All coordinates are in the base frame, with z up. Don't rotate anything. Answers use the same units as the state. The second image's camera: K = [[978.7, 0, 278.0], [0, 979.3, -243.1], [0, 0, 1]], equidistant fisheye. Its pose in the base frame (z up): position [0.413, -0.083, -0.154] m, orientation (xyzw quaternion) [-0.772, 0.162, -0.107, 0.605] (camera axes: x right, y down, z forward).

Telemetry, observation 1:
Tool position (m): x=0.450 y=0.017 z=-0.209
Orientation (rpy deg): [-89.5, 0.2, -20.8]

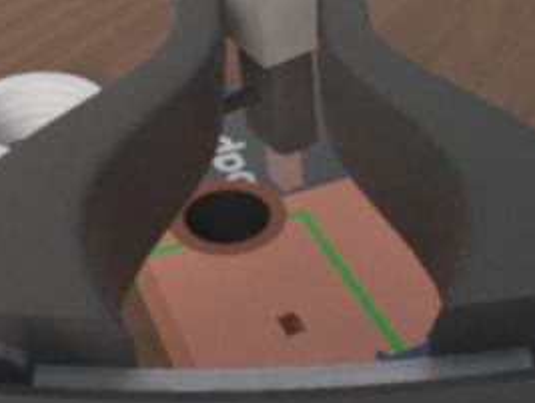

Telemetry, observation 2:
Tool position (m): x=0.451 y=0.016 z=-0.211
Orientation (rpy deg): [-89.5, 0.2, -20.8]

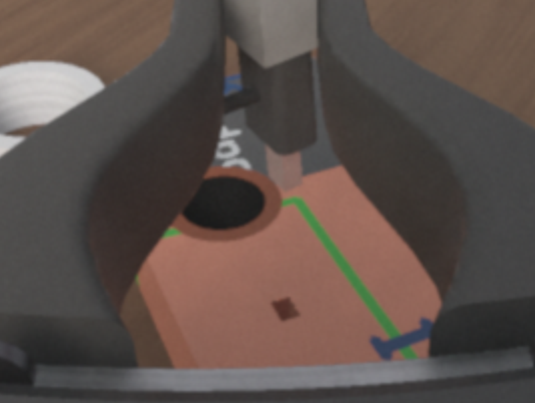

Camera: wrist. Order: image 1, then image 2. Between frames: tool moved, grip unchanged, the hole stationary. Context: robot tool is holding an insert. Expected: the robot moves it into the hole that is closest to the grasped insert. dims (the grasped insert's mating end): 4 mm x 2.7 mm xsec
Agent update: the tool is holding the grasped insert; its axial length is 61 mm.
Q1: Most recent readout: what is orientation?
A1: [-89.5, 0.2, -20.8]

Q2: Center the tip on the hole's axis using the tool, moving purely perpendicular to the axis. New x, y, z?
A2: x=0.451 y=0.018 z=-0.211

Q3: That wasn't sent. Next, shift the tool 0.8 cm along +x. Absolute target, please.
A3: x=0.459 y=0.016 z=-0.211
